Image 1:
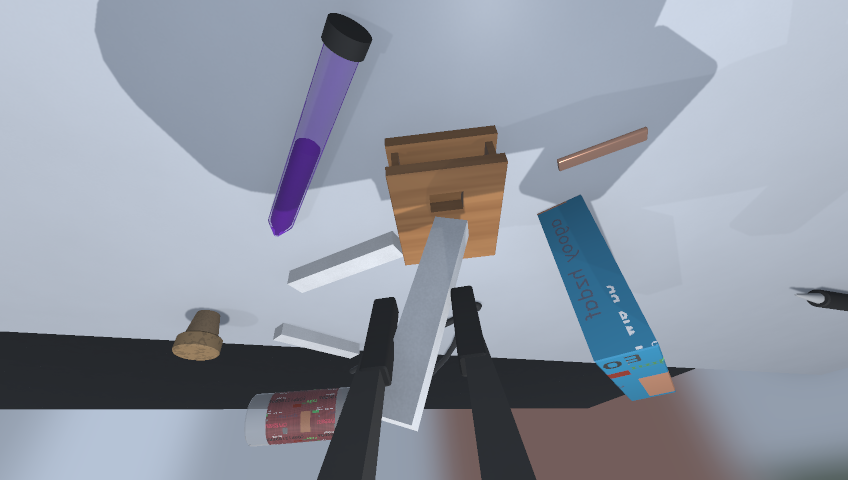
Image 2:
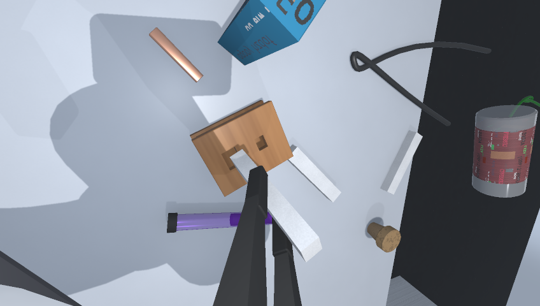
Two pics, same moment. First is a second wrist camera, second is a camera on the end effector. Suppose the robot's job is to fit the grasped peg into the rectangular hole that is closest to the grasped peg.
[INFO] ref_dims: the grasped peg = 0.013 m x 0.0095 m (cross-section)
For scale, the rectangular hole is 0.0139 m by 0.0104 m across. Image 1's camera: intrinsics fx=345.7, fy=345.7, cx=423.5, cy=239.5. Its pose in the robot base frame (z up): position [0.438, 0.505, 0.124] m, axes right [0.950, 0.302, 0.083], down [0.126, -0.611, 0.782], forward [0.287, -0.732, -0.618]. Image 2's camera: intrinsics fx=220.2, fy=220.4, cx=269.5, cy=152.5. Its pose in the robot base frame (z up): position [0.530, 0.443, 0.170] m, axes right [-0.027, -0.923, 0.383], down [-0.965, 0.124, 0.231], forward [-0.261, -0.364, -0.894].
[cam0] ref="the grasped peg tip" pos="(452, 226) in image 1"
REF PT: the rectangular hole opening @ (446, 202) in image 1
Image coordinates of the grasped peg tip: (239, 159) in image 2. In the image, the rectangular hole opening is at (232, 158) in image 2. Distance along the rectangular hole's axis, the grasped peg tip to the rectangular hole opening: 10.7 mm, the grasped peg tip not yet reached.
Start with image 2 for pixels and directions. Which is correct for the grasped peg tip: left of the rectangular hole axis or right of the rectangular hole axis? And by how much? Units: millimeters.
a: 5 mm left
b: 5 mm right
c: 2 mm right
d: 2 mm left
c
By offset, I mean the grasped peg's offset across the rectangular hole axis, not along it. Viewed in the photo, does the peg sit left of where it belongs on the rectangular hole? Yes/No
No
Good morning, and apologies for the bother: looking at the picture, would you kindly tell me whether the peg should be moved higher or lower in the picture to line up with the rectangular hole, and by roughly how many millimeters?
Lower, by 2 mm
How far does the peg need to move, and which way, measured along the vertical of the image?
2 mm toward the bottom
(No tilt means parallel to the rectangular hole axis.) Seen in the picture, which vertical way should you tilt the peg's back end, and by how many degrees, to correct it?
Up, 18°
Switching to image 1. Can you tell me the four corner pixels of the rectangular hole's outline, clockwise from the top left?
(429, 195), (463, 191), (463, 208), (430, 212)
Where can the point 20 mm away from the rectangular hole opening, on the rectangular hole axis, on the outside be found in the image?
(453, 239)
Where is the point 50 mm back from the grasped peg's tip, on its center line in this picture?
(416, 344)
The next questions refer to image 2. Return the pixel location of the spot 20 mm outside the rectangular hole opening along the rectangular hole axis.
(239, 167)
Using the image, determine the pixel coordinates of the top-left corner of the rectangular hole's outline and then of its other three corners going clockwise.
(221, 154), (234, 146), (243, 163), (230, 170)
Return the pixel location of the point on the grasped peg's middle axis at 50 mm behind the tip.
(281, 212)
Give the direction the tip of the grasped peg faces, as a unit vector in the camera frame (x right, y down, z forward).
[-0.52, -0.50, 0.69]
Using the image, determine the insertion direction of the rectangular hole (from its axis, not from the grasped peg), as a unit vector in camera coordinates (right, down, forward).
[-0.38, -0.23, 0.89]
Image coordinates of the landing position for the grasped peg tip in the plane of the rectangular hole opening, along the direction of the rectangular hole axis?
(235, 155)
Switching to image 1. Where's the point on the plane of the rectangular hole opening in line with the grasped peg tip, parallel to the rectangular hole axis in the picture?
(448, 206)
